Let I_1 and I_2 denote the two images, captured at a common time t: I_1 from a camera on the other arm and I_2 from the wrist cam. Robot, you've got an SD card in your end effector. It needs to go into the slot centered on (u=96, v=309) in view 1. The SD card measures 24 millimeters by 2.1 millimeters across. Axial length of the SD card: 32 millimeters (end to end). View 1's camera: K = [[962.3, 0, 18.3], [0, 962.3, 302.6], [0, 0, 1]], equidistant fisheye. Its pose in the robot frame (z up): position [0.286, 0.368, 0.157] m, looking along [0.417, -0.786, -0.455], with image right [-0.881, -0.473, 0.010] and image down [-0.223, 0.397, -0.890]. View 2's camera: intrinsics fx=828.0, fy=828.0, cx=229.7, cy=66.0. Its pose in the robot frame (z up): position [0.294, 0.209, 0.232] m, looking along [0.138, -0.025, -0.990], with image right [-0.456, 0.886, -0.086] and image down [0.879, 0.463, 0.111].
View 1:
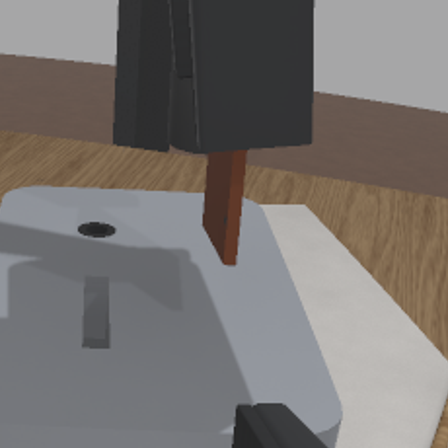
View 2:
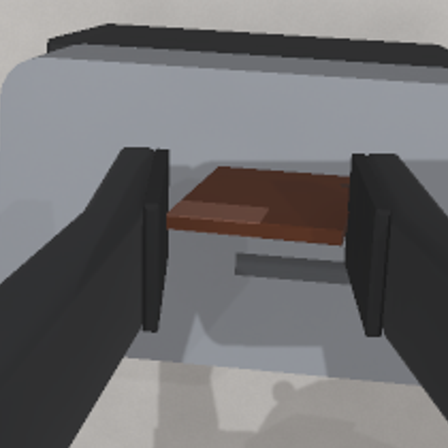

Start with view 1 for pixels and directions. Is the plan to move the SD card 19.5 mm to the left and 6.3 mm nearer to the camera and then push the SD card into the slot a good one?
No. Tilt the SD card's back end 8 degrees nearer to the camera, pivoting on its leading end. Then make that move, and push it straight in.
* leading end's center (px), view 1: (217, 244)
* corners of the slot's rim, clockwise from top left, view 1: (84, 275), (108, 276), (109, 349), (82, 347)
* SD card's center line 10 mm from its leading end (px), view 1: (223, 186)
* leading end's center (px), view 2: (287, 177)
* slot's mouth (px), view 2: (305, 269)
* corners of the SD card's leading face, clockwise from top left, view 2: (219, 165), (358, 176), (358, 189), (218, 177)
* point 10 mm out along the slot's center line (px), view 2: (306, 290)
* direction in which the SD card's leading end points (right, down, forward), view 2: [0.22, -0.09, 0.97]
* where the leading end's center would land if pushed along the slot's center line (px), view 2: (288, 162)
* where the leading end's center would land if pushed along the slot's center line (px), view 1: (211, 302)

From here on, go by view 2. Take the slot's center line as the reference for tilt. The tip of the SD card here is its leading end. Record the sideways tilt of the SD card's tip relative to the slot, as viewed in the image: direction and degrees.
Right, 8°

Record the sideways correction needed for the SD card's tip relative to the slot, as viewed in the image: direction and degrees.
Left, 8°
